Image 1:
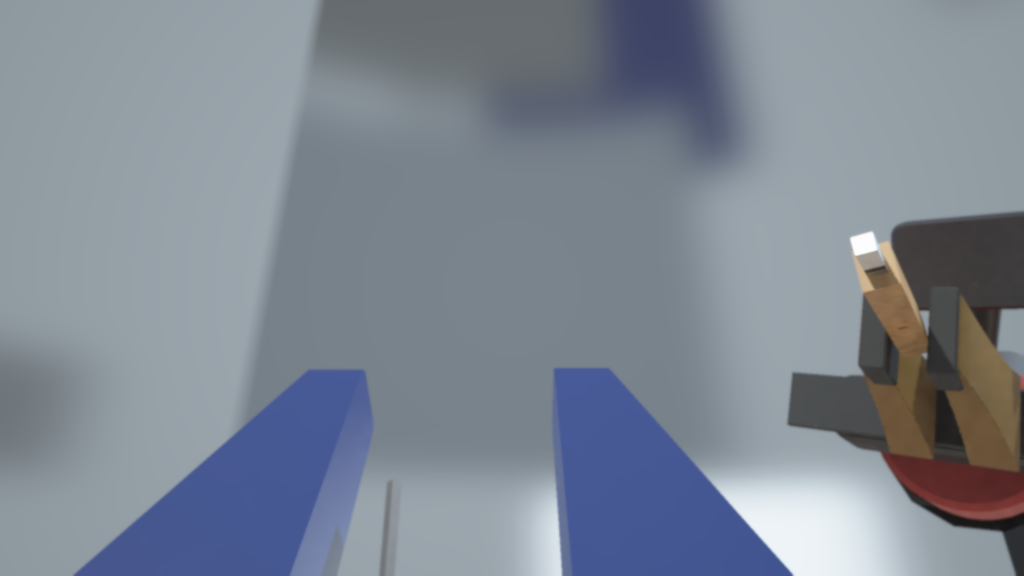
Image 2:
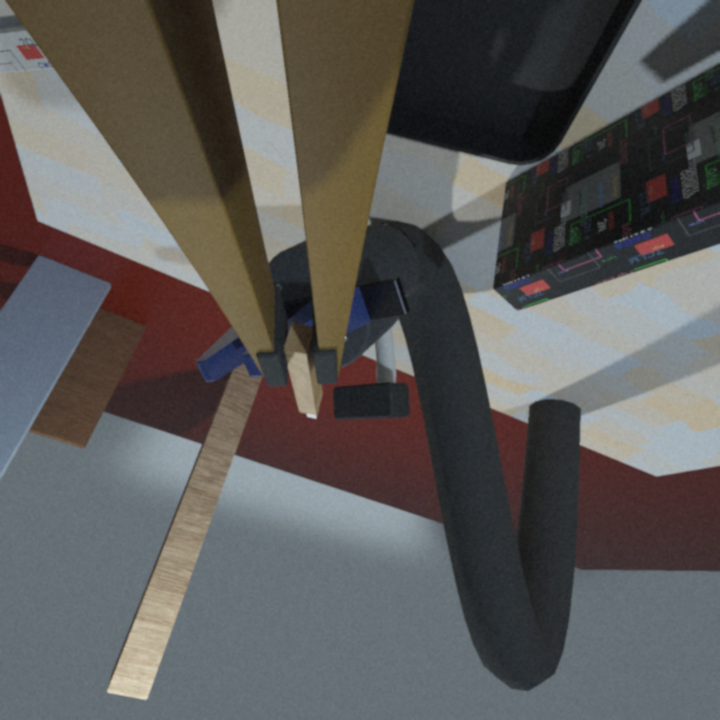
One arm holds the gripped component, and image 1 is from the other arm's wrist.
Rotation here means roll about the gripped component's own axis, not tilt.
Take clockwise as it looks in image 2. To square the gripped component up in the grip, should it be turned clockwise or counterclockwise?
counterclockwise

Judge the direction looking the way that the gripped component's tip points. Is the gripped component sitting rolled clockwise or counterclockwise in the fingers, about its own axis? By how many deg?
clockwise, 16°

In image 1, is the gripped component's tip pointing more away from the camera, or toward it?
toward
